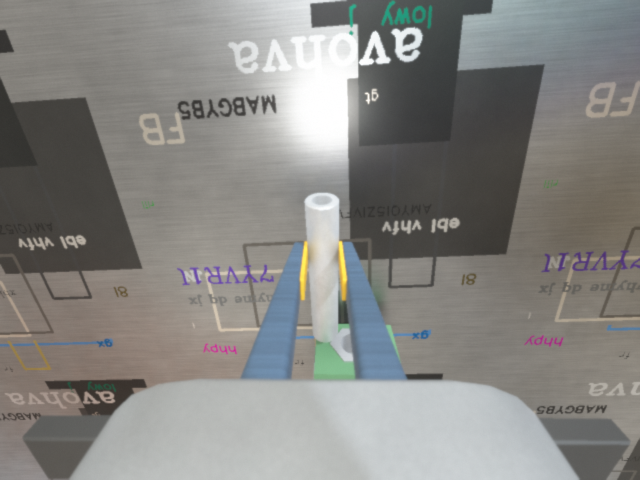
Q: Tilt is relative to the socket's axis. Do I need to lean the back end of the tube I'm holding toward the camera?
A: No.
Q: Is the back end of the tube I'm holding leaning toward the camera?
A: Yes.
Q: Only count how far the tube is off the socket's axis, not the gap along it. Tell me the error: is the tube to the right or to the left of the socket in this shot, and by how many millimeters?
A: To the left, 21.1 millimeters
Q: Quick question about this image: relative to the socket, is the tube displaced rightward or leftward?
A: It's displaced leftward.
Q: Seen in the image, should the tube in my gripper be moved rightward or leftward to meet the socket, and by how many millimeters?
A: Rightward, 21.1 mm
